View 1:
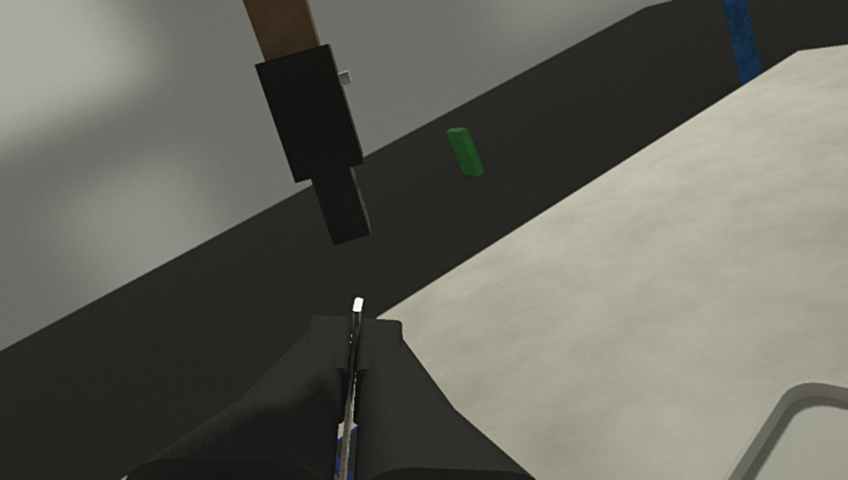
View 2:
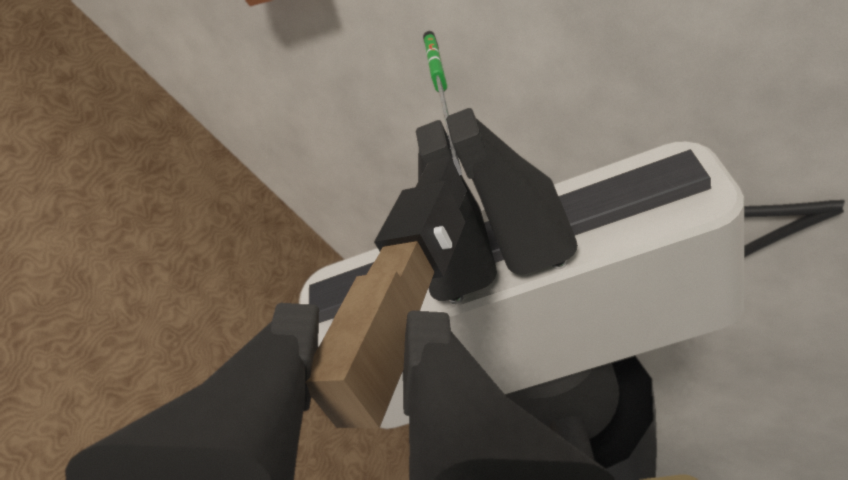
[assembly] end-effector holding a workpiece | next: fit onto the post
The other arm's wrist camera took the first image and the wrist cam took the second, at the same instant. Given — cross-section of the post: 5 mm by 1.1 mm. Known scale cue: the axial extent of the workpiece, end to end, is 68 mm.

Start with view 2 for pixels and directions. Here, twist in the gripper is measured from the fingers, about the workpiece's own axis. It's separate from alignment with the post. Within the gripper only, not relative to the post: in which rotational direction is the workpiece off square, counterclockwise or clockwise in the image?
Counterclockwise

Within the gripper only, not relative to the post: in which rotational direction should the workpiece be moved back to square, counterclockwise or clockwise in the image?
Clockwise

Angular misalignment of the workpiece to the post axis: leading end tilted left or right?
Right

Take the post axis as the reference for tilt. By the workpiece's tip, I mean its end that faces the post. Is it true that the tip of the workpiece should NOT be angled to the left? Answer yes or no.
no

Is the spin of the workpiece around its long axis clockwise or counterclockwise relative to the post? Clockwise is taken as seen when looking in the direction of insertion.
Counterclockwise

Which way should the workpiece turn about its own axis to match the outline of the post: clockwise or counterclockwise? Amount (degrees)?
Clockwise, 6 degrees

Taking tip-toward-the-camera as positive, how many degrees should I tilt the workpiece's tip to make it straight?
-3 degrees

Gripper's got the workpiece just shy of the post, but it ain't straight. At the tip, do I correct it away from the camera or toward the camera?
Away

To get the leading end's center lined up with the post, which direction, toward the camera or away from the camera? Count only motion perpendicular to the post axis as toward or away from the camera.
Away

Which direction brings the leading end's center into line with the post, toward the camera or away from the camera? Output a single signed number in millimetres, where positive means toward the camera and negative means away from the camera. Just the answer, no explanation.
-4
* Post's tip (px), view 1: x=358, y=304
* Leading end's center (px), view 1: x=352, y=232
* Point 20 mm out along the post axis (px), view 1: x=367, y=193
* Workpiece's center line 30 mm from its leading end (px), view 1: x=296, y=59
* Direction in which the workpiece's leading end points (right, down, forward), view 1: [0.26, 0.91, 0.31]
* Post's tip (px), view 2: x=457, y=167
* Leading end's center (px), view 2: x=447, y=176
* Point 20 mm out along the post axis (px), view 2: x=466, y=207
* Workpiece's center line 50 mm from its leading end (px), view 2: x=377, y=326
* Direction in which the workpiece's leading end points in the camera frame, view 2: [0.29, -0.64, 0.71]
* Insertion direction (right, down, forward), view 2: [-0.06, -0.57, 0.82]
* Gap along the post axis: 11 mm
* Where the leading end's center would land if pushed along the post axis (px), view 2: x=443, y=155
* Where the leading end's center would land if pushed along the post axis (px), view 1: x=347, y=292
